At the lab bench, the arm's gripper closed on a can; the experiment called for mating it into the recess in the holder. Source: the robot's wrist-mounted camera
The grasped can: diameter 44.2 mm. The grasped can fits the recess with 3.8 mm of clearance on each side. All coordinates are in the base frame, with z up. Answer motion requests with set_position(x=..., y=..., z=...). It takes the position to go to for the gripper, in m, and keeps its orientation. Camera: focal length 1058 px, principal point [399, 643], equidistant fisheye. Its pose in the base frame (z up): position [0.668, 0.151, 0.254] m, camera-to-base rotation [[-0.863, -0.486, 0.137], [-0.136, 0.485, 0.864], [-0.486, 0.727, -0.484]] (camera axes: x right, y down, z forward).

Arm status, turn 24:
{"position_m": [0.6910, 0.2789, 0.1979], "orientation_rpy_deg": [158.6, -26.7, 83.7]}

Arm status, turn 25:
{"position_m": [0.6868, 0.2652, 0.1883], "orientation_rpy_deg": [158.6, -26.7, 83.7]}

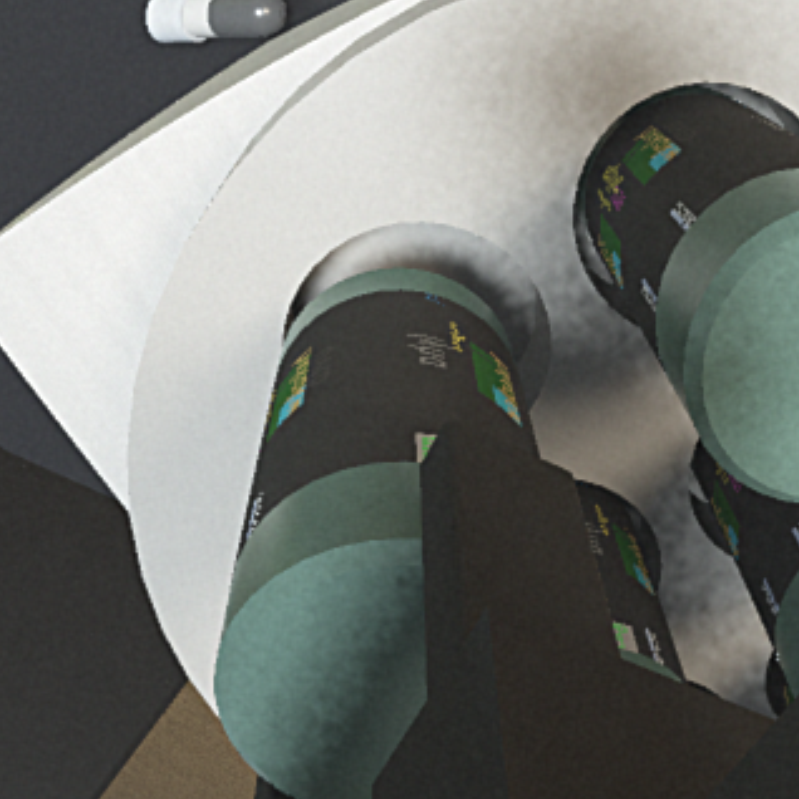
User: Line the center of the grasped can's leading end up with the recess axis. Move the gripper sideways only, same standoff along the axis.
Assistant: set_position(x=0.6842, y=0.2623, z=0.1857)
